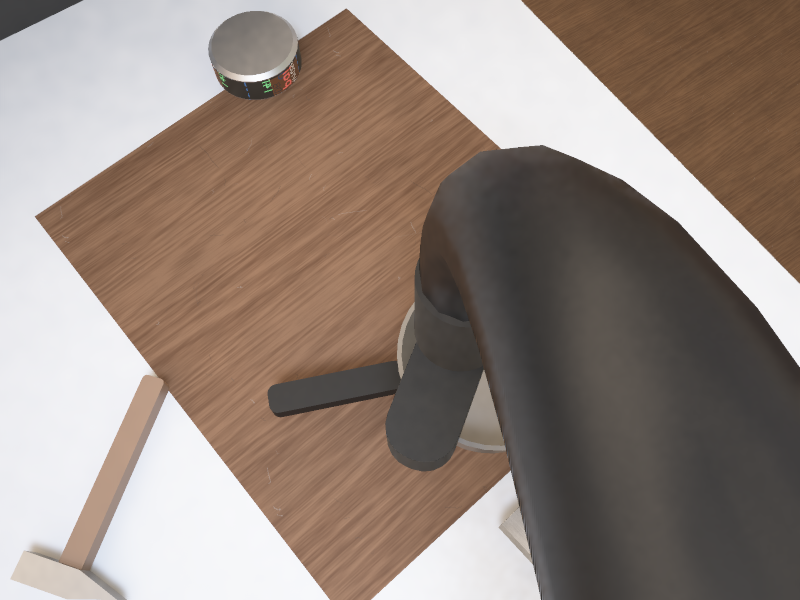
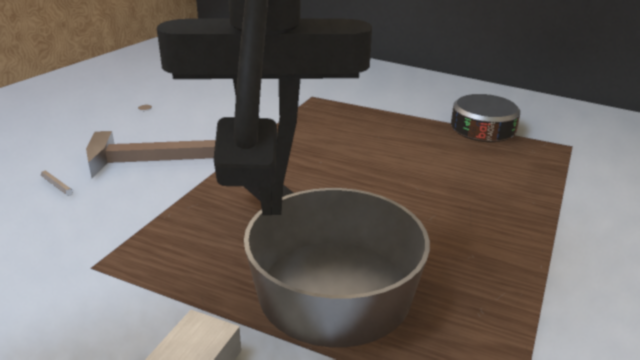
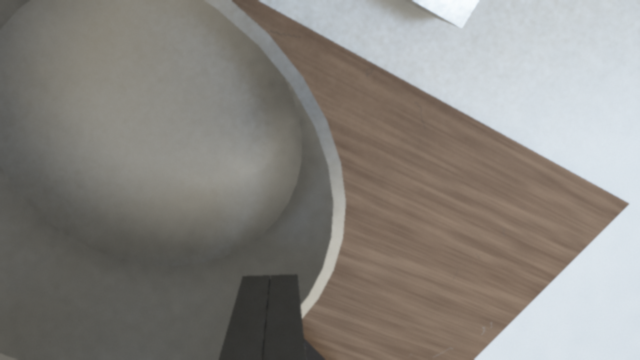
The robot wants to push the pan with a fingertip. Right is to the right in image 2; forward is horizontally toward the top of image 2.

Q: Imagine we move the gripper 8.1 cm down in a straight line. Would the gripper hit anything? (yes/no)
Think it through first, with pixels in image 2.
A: Path of the gripper's tip: (272, 209) to (274, 286)
Height above the table: 6.9 cm to -1.3 cm
After 3.4 cm, a finger hits the pan at (264, 238).
Answer: yes
